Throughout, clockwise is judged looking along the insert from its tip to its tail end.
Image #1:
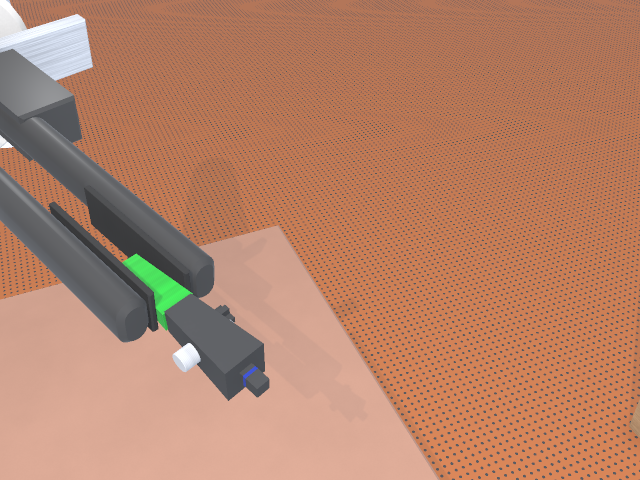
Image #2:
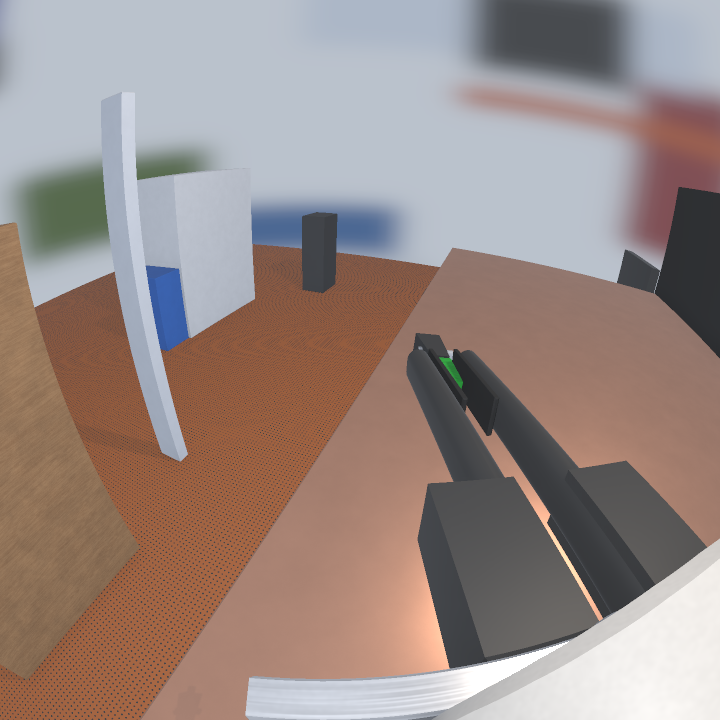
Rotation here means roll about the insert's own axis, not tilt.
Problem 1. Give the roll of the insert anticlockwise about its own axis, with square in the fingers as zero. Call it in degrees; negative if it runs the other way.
4
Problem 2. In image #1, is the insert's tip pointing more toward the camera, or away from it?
Toward
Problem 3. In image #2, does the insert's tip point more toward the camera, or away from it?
Away
